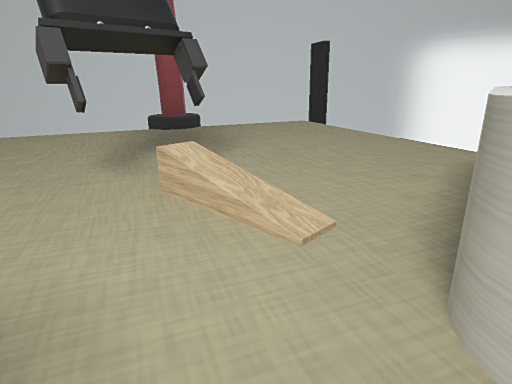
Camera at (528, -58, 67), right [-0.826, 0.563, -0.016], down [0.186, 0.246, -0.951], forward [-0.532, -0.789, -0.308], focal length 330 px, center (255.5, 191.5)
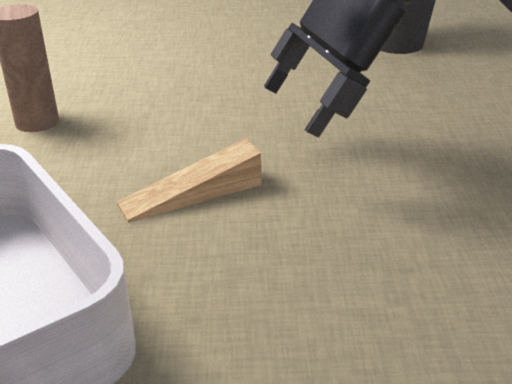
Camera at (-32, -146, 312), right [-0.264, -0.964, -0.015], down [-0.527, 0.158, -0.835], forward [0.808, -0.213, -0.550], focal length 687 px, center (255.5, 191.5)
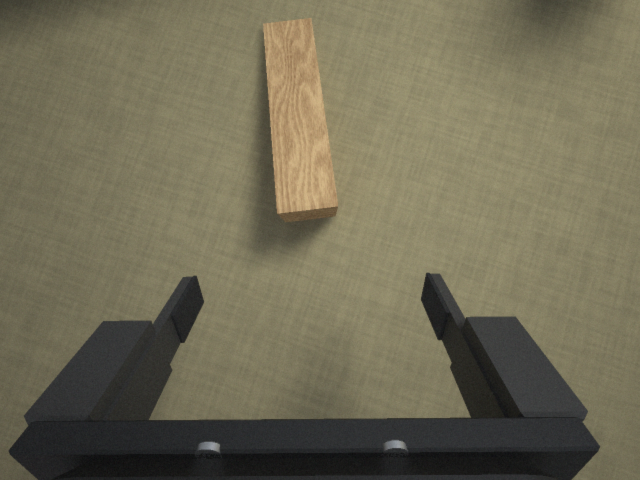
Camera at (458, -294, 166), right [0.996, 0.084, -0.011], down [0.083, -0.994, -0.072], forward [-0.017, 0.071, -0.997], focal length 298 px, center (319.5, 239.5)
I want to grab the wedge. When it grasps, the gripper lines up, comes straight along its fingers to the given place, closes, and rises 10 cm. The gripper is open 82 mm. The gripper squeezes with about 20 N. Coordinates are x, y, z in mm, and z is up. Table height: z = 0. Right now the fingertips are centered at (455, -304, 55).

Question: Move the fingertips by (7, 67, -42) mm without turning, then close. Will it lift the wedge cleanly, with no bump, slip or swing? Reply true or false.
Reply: true

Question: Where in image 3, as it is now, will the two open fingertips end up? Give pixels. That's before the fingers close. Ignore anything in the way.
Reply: (262, 153) and (418, 151)

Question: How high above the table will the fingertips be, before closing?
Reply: 13 mm
